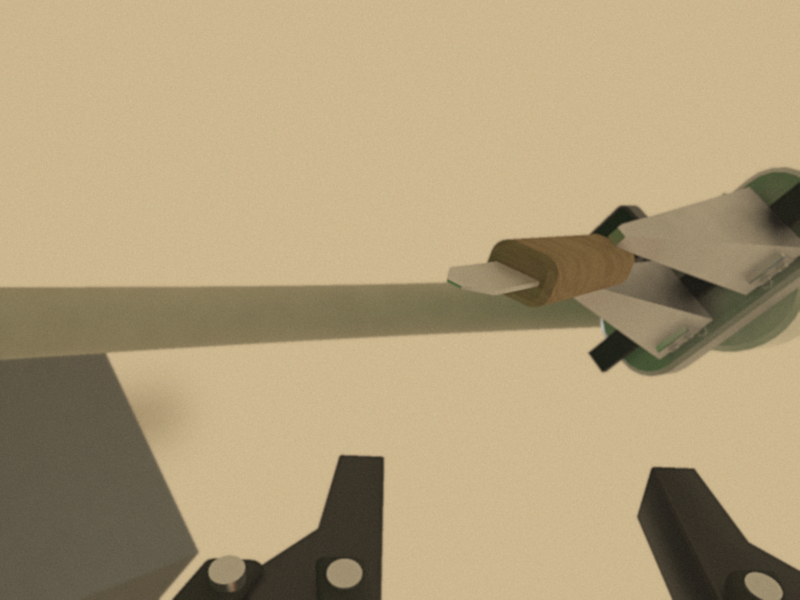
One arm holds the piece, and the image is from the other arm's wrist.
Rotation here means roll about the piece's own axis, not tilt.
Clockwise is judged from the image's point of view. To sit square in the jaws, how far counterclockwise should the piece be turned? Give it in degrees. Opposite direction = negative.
-26
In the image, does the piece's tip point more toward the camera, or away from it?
toward
